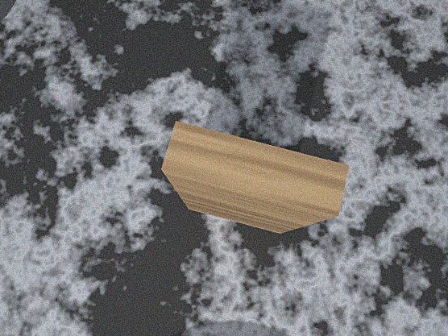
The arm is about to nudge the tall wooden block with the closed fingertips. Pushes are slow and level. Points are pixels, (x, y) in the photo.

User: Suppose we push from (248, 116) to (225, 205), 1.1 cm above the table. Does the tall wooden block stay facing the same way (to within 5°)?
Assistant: No.
